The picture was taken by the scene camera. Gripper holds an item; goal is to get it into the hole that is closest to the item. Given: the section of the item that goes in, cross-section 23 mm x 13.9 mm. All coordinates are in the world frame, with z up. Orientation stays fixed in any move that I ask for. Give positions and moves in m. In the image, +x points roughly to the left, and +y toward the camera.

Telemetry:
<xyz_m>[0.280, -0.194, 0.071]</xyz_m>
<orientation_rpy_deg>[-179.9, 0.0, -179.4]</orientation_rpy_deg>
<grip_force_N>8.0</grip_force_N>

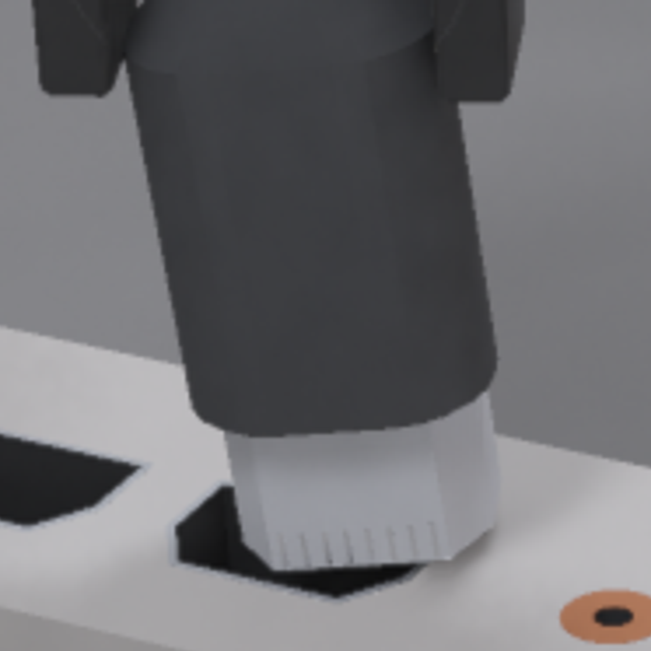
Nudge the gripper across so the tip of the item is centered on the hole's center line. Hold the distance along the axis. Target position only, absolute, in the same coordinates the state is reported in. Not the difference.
[0.287, -0.193, 0.071]
